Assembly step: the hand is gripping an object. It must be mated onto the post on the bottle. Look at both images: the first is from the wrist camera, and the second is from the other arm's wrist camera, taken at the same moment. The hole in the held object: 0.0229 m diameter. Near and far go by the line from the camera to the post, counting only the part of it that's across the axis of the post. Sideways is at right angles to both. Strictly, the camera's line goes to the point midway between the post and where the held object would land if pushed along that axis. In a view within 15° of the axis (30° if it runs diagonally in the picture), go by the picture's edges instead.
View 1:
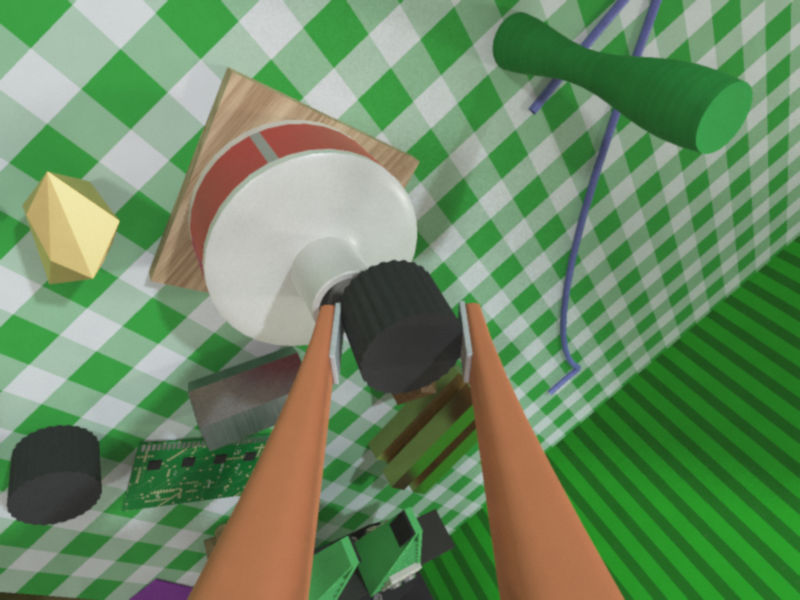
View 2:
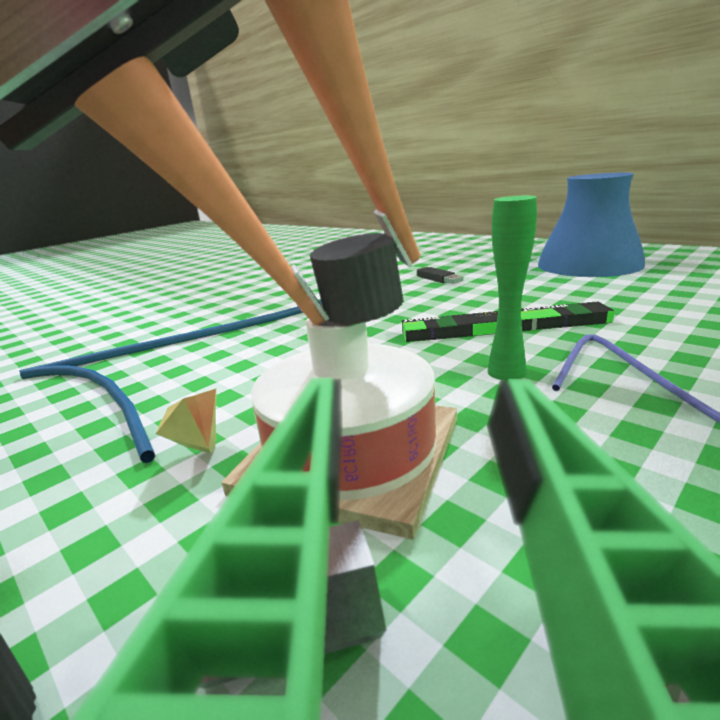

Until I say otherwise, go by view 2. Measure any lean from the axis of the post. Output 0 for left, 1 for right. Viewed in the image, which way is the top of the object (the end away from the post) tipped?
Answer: 0
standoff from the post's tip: 2.7 mm
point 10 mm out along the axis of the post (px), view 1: [363, 325]
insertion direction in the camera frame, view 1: [-0.44, -0.56, 0.70]
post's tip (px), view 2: [335, 317]
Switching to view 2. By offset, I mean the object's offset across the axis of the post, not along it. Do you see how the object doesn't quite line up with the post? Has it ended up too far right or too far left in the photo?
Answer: It's ended up too far right.
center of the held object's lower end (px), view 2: [363, 306]
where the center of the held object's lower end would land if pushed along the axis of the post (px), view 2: [364, 314]
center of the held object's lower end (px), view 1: [387, 300]
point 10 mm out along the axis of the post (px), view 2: [332, 290]
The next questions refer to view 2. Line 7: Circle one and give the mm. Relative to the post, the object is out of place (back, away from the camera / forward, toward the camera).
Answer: Back, away from the camera, 0.8 mm
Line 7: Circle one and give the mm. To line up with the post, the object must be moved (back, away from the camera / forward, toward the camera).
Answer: Forward, toward the camera, 0.8 mm
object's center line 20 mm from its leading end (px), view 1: [411, 349]
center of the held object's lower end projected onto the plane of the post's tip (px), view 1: [383, 295]
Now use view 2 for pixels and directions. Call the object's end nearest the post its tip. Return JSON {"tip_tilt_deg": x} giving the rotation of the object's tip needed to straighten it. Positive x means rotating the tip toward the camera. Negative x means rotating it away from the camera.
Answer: {"tip_tilt_deg": 3}
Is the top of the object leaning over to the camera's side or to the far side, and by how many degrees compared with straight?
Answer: To the camera's side, 3 degrees.
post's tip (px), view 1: [349, 303]
